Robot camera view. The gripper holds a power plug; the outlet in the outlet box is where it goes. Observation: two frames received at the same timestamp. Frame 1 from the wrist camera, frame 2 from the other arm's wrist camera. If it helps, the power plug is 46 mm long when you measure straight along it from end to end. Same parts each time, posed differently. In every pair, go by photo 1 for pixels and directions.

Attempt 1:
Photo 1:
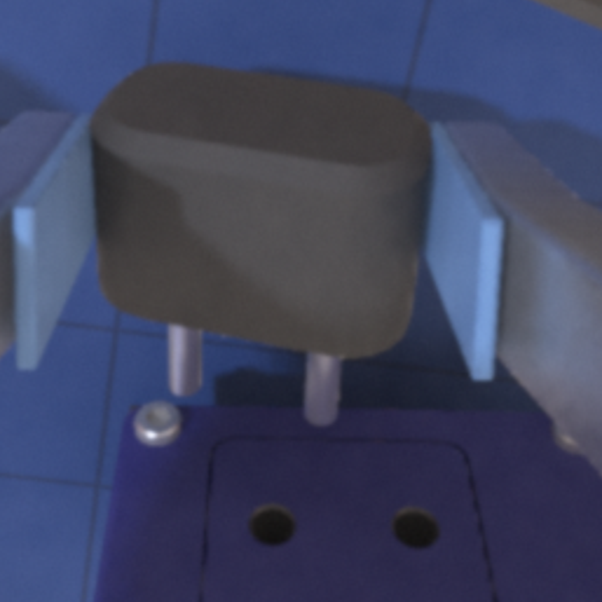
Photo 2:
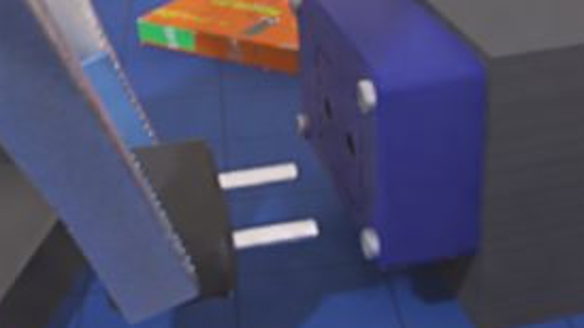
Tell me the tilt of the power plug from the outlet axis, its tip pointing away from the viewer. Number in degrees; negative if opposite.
+1

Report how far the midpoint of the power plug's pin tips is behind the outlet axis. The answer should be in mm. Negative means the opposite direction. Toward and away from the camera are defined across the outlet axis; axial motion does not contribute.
+10
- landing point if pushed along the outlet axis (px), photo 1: [250, 461]

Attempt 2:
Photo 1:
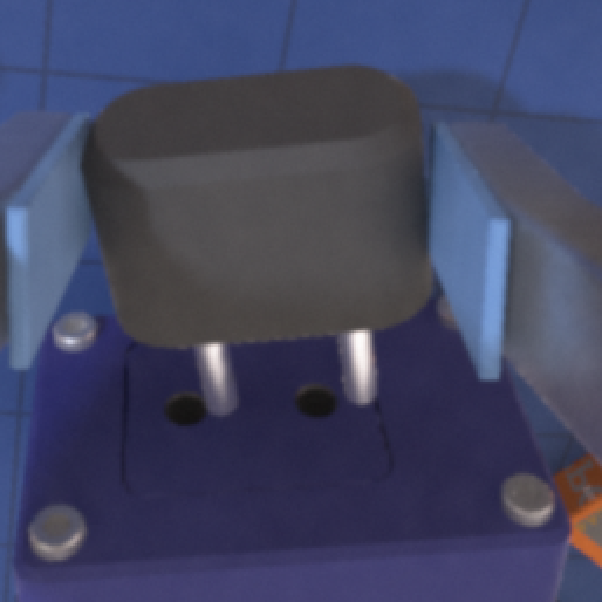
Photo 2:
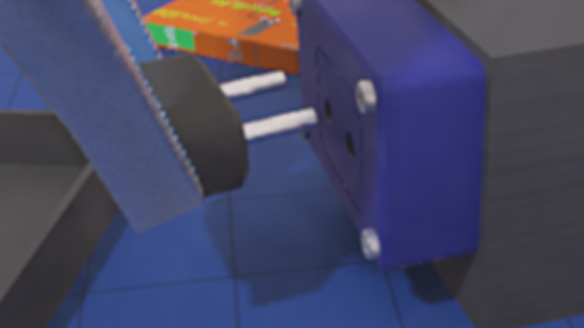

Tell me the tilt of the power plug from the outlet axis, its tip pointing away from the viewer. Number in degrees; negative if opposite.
0

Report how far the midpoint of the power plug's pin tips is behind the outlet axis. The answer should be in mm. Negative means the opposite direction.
-6
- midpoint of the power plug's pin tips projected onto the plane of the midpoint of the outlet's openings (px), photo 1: [290, 441]

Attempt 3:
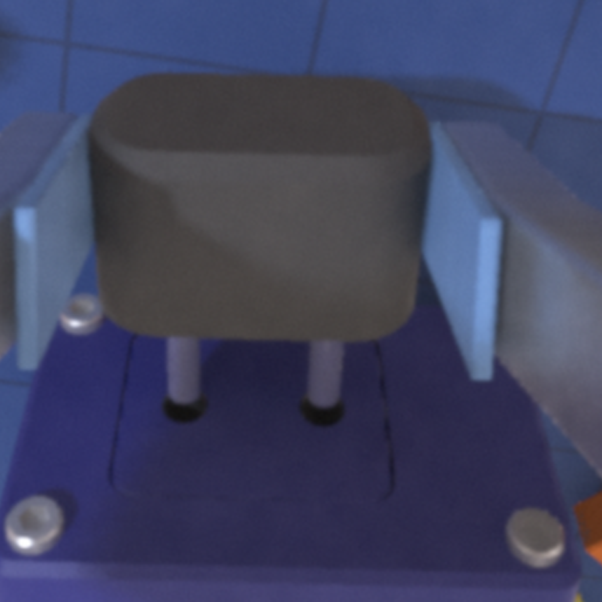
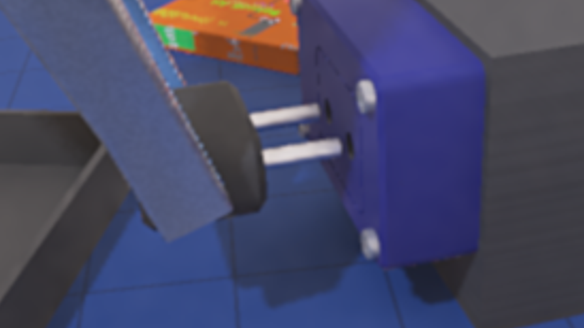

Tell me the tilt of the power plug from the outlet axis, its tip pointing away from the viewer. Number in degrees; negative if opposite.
0

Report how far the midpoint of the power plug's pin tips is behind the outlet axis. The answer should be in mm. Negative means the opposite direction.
0
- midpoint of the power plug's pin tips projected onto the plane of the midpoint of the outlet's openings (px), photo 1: [253, 406]

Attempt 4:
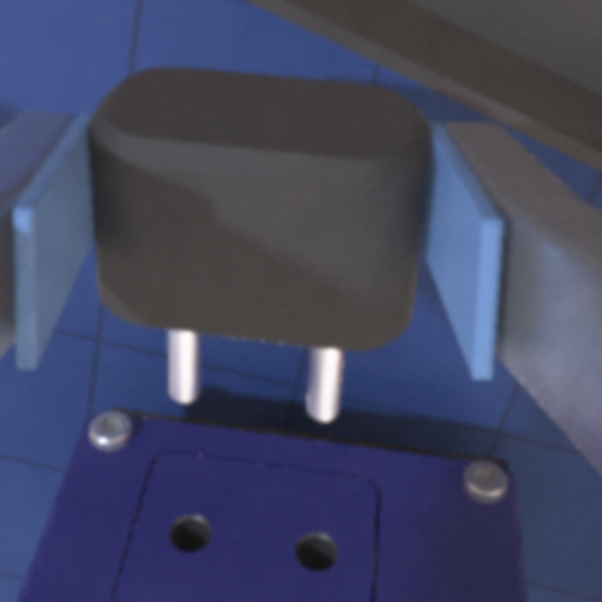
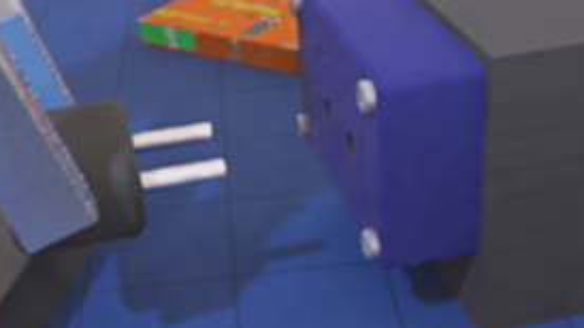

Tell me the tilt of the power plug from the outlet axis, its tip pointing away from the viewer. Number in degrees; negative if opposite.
0

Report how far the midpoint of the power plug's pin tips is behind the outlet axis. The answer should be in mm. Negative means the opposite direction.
0
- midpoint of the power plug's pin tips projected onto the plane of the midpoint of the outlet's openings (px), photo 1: [249, 541]

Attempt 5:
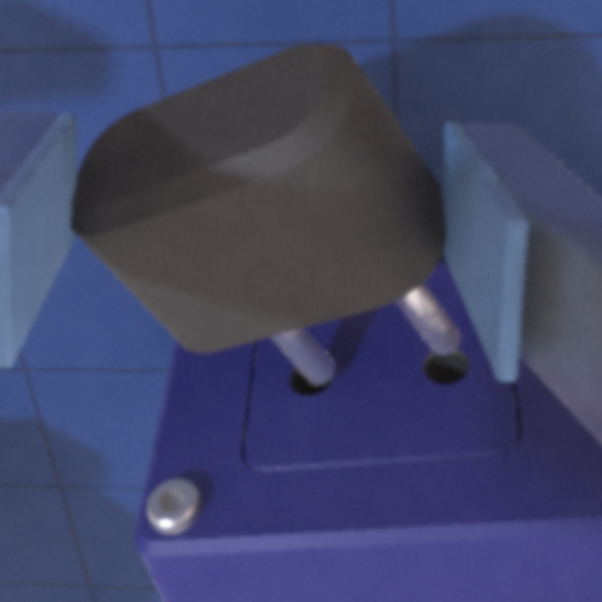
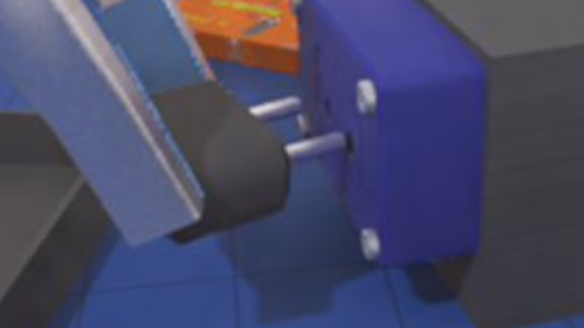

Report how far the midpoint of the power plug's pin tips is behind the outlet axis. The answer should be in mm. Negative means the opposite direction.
-2
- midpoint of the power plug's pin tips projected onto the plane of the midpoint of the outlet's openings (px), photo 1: [389, 379]

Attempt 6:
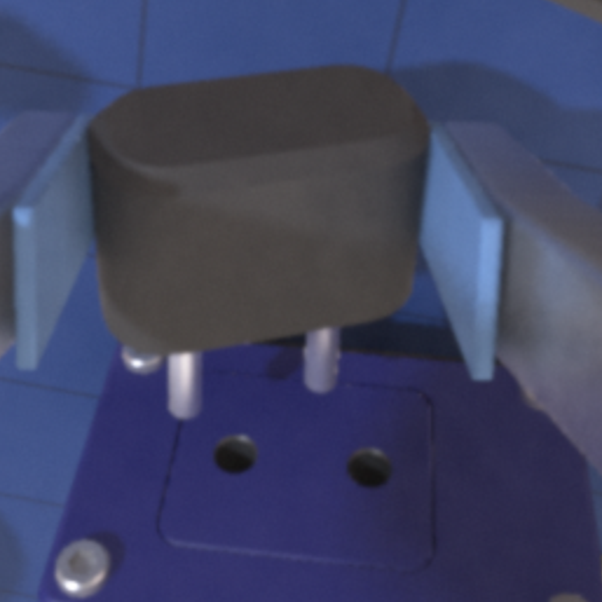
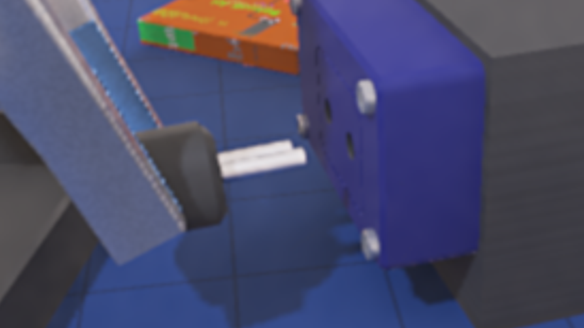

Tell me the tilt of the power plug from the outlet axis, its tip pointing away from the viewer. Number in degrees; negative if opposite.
-2

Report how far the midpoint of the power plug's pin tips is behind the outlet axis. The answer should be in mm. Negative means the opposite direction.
+2
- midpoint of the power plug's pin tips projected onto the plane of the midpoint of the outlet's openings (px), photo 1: [255, 449]
